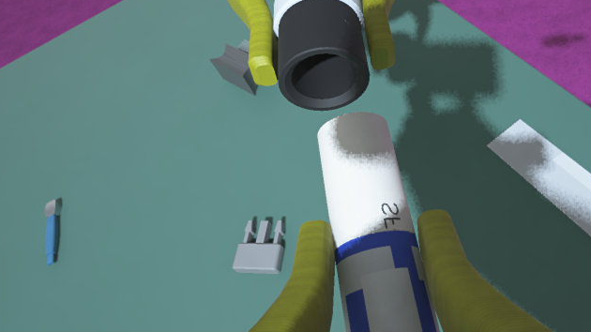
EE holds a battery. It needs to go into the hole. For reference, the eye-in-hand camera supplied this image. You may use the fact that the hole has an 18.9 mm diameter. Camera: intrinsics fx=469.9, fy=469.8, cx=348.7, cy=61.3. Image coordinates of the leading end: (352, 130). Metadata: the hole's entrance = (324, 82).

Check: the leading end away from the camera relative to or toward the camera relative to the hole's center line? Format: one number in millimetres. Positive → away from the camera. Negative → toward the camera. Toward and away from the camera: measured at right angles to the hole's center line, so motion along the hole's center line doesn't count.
-0.6
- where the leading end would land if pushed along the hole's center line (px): (345, 78)
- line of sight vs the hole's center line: 47°
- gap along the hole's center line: 18.6 mm
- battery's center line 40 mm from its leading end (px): (386, 298)

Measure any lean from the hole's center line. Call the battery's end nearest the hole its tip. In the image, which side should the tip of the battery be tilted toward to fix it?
Right

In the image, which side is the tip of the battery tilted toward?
Left

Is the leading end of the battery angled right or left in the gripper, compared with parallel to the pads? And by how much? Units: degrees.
left, 6°

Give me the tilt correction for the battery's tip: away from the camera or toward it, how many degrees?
Away from the camera, 8°

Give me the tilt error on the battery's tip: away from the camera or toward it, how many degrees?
Toward the camera, 8°
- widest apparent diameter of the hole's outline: 66 px
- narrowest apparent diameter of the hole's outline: 45 px
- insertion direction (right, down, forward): [-0.10, -0.69, 0.71]
